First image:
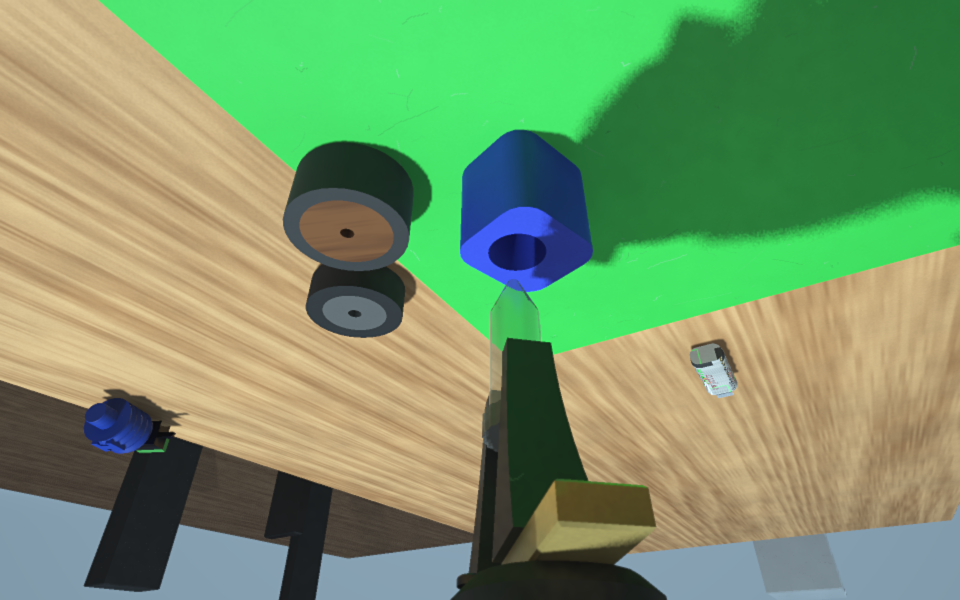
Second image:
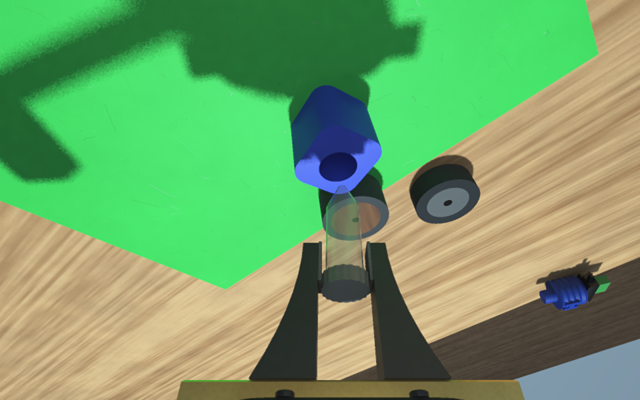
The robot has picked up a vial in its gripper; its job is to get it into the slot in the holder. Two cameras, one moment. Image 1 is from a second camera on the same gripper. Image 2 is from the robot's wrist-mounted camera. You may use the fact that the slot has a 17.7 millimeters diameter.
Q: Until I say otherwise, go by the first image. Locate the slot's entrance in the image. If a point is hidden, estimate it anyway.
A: (517, 253)
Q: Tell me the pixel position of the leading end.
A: (513, 282)
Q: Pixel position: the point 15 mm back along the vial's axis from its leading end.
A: (514, 322)
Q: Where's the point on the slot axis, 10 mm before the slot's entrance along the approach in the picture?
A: (518, 279)
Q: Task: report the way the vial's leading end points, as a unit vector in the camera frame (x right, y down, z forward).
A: [0.00, -0.74, 0.67]
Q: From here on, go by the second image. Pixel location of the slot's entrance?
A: (338, 167)
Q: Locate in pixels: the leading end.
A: (342, 187)
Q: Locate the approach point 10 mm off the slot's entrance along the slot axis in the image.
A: (341, 182)
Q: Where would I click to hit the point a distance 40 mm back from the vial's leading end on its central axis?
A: (344, 267)
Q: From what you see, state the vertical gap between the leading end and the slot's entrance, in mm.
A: 11 mm
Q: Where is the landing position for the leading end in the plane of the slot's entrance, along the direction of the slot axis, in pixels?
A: (338, 170)
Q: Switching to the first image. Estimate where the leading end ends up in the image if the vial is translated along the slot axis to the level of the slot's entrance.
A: (511, 252)
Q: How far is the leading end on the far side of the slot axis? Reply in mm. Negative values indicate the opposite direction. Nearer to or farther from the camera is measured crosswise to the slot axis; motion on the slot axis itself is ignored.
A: 0
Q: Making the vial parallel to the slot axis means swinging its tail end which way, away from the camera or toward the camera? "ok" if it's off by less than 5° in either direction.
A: away
